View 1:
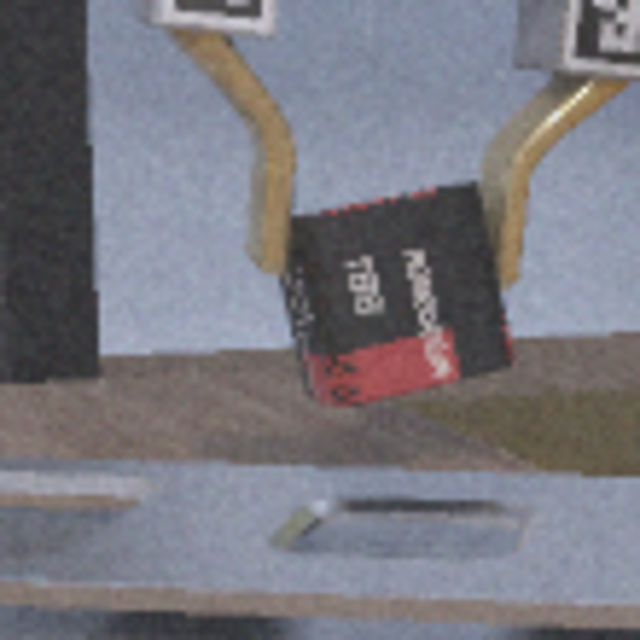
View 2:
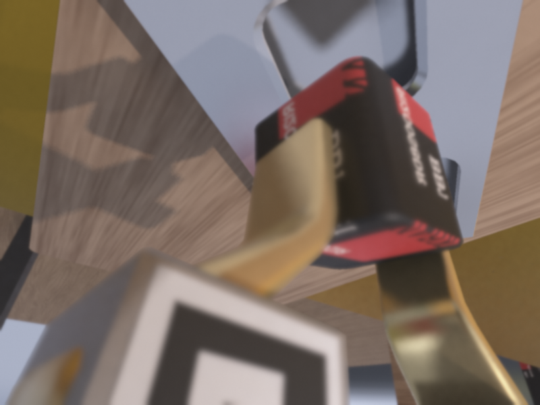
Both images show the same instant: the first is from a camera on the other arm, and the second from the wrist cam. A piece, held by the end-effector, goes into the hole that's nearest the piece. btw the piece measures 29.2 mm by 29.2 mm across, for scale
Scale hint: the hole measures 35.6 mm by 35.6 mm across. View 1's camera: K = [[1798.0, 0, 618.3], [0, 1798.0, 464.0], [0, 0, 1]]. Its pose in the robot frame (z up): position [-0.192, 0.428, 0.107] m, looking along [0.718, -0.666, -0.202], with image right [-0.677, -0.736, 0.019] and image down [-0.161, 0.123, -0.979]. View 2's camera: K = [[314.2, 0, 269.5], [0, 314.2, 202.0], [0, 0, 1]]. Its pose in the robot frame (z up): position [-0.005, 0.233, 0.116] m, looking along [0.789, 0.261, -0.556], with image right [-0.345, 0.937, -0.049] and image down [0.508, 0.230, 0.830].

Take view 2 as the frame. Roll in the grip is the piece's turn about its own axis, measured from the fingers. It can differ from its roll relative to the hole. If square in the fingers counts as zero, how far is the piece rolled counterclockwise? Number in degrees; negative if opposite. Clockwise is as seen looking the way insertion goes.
-1

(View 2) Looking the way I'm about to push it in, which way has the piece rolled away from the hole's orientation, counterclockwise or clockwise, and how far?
Counterclockwise, 25°.

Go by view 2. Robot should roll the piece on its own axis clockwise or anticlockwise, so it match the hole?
clockwise

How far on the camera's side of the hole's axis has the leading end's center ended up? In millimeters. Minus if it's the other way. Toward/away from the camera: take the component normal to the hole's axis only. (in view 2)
0

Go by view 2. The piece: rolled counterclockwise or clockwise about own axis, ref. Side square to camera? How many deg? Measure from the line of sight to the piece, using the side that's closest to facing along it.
Counterclockwise, 32°

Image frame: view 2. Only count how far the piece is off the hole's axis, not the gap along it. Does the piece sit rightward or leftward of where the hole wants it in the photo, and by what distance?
Leftward, 3 mm

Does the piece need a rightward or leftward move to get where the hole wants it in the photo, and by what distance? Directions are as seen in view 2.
Rightward, 3 mm

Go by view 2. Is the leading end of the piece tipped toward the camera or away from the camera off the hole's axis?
Toward

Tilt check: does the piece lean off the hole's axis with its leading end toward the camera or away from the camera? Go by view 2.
Toward
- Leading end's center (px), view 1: (409,382)
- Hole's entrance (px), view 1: (407,526)
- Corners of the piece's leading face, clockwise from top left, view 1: (306,397), (468,358), (518,366), (342,409)
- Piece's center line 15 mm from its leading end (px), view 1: (388,289)
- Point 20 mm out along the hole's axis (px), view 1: (407,402)
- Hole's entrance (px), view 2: (343,59)
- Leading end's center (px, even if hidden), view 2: (340,123)
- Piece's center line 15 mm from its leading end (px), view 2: (348,184)
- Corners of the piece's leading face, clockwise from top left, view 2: (251,128), (358,49), (431,117), (329,166)
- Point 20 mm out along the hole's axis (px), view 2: (350,111)
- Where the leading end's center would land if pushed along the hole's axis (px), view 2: (333,63)
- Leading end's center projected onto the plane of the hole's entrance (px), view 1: (410,522)

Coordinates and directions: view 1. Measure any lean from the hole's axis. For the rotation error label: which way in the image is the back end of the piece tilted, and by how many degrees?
Left, 12°

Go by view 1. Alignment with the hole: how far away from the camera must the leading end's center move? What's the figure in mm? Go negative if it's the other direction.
-3
